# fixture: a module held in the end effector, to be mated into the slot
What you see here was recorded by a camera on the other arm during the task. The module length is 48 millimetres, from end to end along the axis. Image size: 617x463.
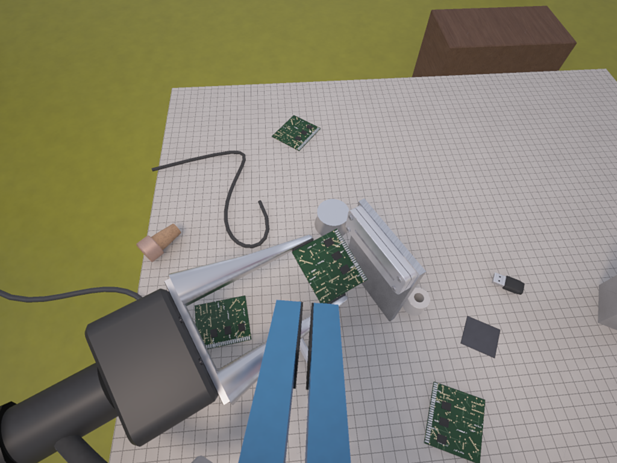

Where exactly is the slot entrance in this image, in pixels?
(373, 254)
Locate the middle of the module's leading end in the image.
(352, 253)
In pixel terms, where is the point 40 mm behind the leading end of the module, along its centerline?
(314, 274)
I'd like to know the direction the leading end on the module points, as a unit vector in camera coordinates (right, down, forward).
[0.86, -0.44, 0.28]
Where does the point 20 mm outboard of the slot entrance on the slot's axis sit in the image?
(354, 265)
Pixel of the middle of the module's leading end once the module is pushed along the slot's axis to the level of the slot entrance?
(359, 249)
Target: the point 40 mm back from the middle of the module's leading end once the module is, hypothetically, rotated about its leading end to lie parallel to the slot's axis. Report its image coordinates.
(314, 274)
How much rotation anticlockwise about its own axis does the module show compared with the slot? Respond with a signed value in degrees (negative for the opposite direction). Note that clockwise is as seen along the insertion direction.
-16
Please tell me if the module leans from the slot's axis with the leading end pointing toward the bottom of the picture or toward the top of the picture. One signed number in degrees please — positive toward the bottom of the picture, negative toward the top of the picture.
0
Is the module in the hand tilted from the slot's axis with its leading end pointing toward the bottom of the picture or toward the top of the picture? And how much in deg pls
0°
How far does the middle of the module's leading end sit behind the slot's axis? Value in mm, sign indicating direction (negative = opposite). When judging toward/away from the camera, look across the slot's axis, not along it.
23
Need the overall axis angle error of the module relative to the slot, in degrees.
0°
